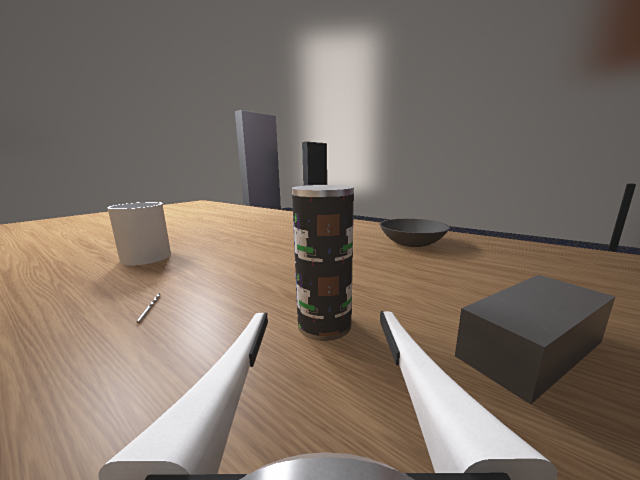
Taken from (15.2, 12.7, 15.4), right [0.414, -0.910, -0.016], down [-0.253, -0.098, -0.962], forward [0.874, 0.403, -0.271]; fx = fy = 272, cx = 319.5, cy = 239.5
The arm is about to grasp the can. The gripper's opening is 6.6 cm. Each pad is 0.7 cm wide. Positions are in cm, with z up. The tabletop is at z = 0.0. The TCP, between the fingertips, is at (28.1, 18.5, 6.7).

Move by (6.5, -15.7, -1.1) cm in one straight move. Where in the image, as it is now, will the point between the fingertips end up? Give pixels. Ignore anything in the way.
(618, 334)

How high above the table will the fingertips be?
5.6 cm

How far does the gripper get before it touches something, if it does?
All the way
